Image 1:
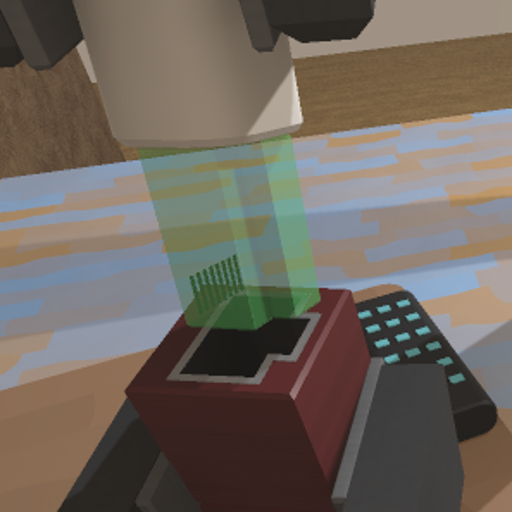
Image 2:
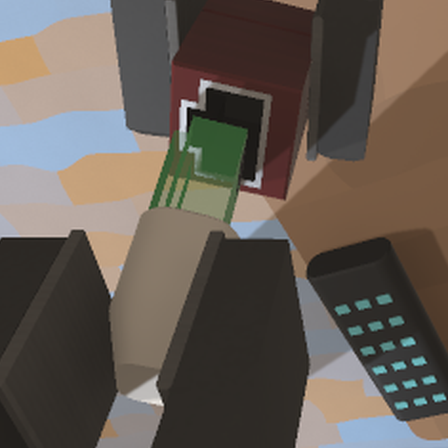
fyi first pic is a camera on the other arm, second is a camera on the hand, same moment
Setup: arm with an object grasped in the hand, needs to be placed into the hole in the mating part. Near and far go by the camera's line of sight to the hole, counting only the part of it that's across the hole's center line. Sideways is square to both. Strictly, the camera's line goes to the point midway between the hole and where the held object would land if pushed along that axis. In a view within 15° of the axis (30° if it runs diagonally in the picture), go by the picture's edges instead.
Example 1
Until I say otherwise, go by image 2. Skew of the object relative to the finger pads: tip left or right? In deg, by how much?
right, 3 deg

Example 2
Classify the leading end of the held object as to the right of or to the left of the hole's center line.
left

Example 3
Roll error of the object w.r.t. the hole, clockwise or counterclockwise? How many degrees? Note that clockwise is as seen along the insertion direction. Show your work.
Across its tip, its midline runs from (183, 143) to (252, 161)
Matched to the hole, that would run from (183, 145) to (252, 159)
So it's rolled about 3° clockwise
Final answer: clockwise, 3 deg

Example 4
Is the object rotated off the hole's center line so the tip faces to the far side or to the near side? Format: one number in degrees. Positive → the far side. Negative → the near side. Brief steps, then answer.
If it were straight, the object would be seen about 34° from end-on
It's seen about 50° from end-on
Its rear end leans 50 - 34 = 16° to the far side, so its tip points to the near side
Final answer: -16

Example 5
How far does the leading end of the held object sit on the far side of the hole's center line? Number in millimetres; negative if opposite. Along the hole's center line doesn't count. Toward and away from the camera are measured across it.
+1.9

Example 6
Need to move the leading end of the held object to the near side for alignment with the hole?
yes

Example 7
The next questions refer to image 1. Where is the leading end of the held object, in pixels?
(255, 308)

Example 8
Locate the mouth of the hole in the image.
(243, 334)

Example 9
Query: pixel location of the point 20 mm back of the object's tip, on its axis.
(200, 68)

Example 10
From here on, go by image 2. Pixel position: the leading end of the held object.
(218, 152)

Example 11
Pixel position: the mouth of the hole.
(231, 136)

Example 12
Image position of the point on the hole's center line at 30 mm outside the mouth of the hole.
(172, 284)

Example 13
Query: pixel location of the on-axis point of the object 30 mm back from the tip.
(158, 357)

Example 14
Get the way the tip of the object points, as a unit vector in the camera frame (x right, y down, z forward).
[0.10, -0.85, 0.51]

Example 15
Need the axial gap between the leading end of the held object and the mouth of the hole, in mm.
1.8 mm

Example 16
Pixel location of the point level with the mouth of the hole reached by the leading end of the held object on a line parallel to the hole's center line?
(221, 145)

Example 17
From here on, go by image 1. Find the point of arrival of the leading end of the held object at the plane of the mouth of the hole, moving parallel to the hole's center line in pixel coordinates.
(262, 324)
